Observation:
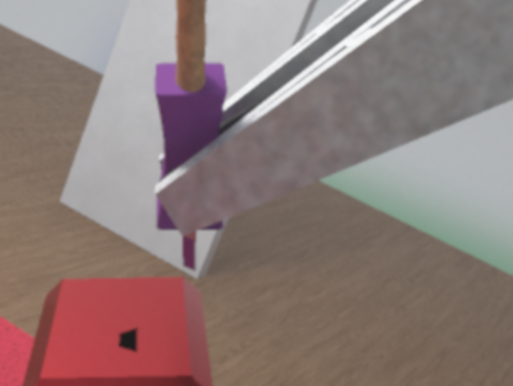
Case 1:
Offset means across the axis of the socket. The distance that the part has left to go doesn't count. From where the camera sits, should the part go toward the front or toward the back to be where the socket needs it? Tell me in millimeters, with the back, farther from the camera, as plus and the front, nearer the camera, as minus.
-5.1 mm
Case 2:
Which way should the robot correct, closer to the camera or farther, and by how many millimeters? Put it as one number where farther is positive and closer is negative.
-5.1 mm
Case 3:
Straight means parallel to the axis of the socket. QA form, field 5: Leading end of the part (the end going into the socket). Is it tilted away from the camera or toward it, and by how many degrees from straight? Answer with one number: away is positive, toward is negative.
13.3°
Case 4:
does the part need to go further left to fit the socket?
yes
